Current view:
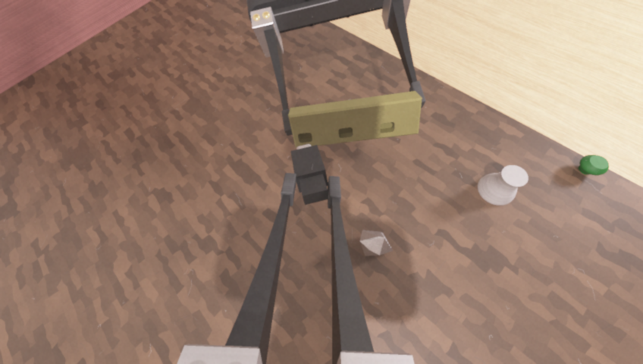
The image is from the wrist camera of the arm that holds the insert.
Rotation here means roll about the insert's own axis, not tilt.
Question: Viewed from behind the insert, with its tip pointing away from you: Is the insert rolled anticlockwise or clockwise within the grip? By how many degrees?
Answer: anticlockwise, 14 degrees
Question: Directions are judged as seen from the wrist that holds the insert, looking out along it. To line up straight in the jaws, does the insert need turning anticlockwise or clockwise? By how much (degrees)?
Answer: clockwise, 14 degrees
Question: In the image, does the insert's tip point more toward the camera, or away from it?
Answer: away
